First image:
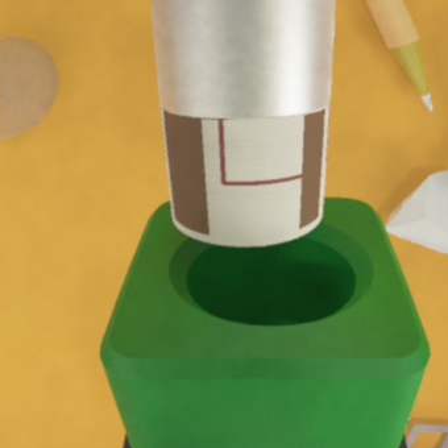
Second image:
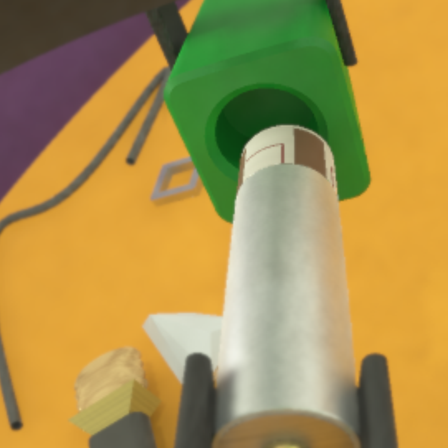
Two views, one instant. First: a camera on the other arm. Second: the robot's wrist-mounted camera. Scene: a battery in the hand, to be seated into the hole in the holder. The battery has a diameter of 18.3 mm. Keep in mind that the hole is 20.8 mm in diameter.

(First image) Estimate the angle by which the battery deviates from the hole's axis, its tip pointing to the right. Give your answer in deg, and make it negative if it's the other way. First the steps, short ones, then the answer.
Tip at (247, 211)
20 mm back along its center line: (244, 50)
If it were straight, that would be at (244, 50)
The difference has a component of 0.0 px to the right
At about 9.65 px/mm, that's 0.0 / 9.65 = 0.0 mm
Its back end leans asin(0.0 / 20) = 0° that way
=> 0
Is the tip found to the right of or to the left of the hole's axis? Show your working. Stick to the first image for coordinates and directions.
Tip at (247, 211), hole at (271, 260)
Gap along the axis ≈ 4.3 mm
Pushed straight in, it lands at (248, 241)
Its miss has a component of 23.0 px to the left
Scale that way ≈ 8.1 px/mm
Offset = 23.0 / 8.1 = 2.8 mm
=> Left
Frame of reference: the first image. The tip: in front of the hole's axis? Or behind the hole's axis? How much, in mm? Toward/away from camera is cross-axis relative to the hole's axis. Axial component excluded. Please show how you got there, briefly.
The first image: tip at (247, 211), hole at (271, 260)
The second image: tip at (287, 164), hole at (266, 138)
Let g be the gap along the axis, d the offset away from the first image's camera, and s the offset to the right in the first image
s ≈ -2.8 mm
In the first image it looks 6.1 mm out along the axis: 0.84 g + 0.54 d + 0.02 s = 6.1
In the second image it looks 5.0 mm out along the axis: 0.48 g + 0.81 d + 0.32 s = 5.0
Solving: g = 4.3 mm, d = 4.7 mm
=> Behind, 4.7 mm
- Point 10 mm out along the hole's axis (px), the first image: (271, 184)
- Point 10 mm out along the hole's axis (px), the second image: (264, 163)
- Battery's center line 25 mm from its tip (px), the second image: (286, 243)
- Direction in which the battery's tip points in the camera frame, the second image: [0.00, -0.77, 0.64]
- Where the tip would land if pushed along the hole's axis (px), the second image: (287, 154)
